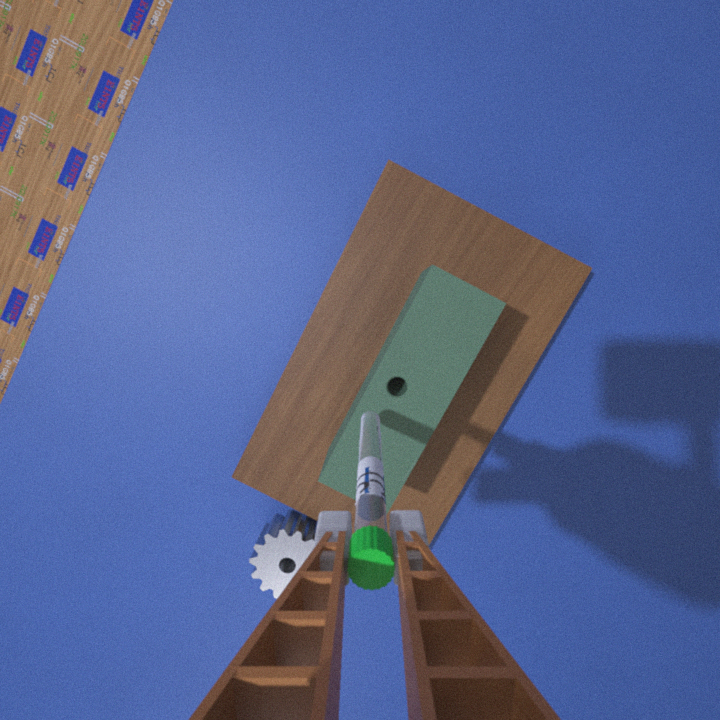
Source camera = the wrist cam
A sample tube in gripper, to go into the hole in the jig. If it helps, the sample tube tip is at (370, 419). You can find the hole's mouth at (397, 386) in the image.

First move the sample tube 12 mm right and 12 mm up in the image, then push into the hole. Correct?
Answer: Not yet. Swing the sample tube's tail end 3.9° up in the image, pivoting on its tip. Then make that move, and push it straight in.

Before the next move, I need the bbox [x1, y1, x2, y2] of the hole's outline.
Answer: [387, 377, 407, 396]

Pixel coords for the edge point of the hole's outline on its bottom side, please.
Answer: (397, 396)

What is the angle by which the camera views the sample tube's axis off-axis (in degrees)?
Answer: 19.9°

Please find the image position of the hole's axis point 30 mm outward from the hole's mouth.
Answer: (401, 402)

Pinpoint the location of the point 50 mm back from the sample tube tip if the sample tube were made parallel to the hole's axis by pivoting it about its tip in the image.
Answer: (367, 464)

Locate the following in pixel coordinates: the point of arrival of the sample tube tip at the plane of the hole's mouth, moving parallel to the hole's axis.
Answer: (370, 411)

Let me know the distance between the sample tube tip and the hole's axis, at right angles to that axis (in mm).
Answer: 17 mm
